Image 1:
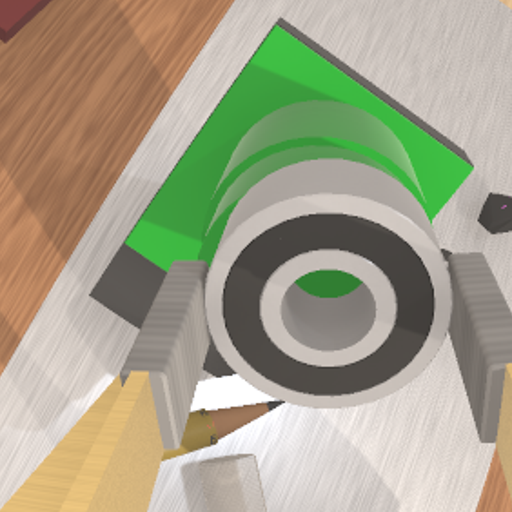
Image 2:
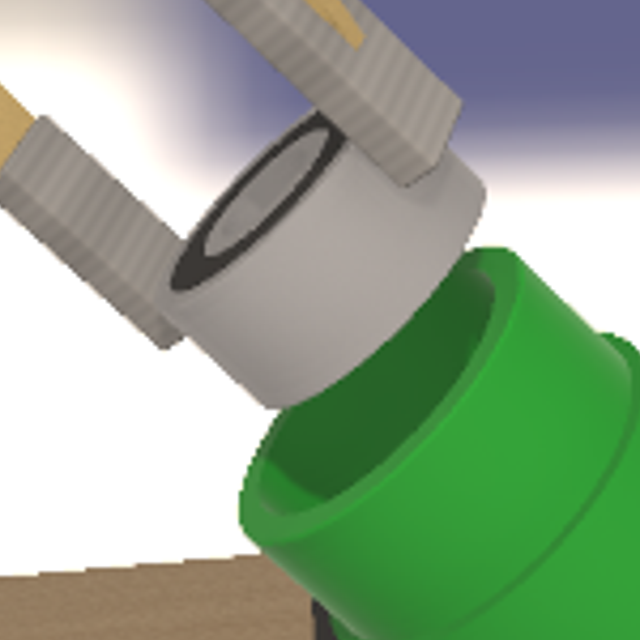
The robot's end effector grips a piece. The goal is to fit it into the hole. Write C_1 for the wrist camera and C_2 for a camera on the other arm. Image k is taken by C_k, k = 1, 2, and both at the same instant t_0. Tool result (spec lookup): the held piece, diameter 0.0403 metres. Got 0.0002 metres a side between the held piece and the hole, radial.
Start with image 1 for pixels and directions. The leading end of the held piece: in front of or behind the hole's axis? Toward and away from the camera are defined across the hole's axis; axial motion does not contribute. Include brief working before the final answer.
Image 1: leading end at (328, 262), hole at (316, 289)
Image 2: leading end at (366, 290), hole at (372, 389)
Let g be the gap along the axis, d the offset away from image 1's camera, and s the offset to the right in image 1
s ≈ 2.3 mm
In image 1 it looks -5.2 mm out along the axis: 0.48 g + 0.88 d - 0.02 s = -5.2
In image 2 it looks 9.1 mm out along the axis: 0.94 g - 0.24 d - 0.24 s = 9.1
Solving: g = 7.7 mm, d = -10.1 mm
So: in front
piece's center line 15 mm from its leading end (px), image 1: (328, 300)
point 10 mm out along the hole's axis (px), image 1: (315, 314)
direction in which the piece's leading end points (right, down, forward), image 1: [0.02, -0.19, 0.98]
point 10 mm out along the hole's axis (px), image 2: (317, 337)
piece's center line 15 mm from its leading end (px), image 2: (284, 211)
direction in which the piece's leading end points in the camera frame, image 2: [0.72, 0.67, 0.20]
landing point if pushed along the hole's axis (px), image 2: (408, 329)
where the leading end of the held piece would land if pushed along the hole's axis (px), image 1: (328, 244)
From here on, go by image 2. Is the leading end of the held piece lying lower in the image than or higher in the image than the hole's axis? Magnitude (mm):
higher, 8.6 mm
